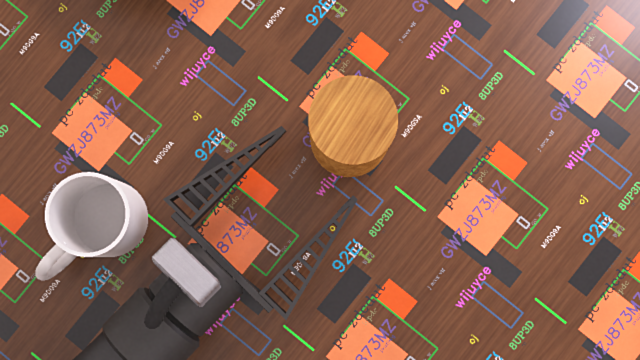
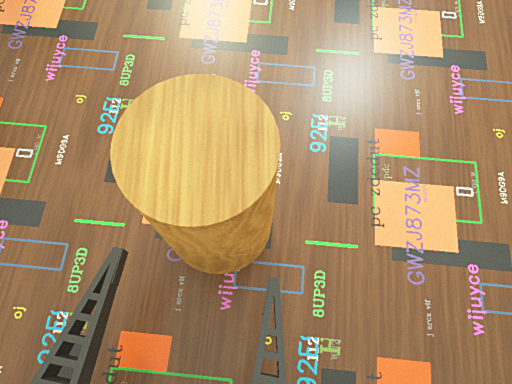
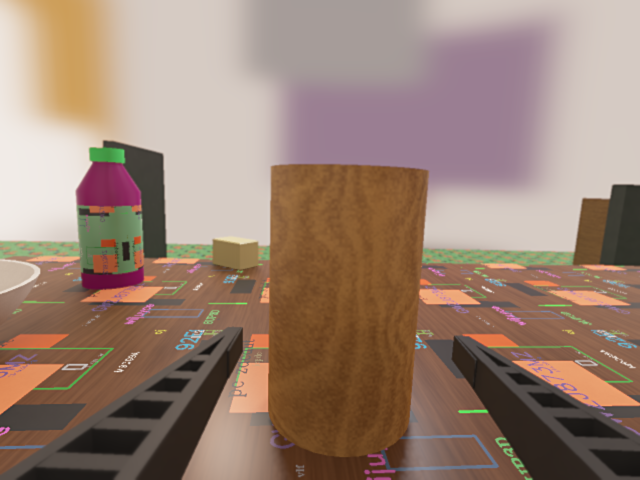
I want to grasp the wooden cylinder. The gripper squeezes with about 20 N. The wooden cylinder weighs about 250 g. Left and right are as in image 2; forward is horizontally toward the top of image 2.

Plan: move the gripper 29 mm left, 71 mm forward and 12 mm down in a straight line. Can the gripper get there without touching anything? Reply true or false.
false
